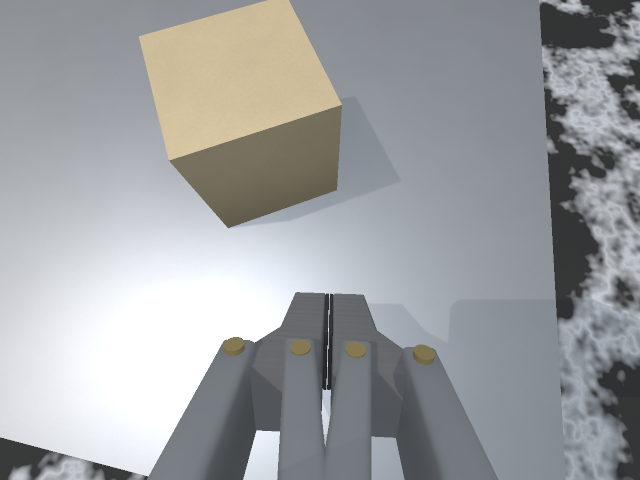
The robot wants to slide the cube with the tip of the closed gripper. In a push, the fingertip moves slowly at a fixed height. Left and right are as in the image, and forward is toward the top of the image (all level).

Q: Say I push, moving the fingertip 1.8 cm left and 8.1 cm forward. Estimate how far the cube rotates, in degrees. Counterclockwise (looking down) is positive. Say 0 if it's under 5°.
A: 16

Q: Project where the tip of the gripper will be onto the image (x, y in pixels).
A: [283, 118]

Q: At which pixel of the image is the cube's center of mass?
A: [253, 125]
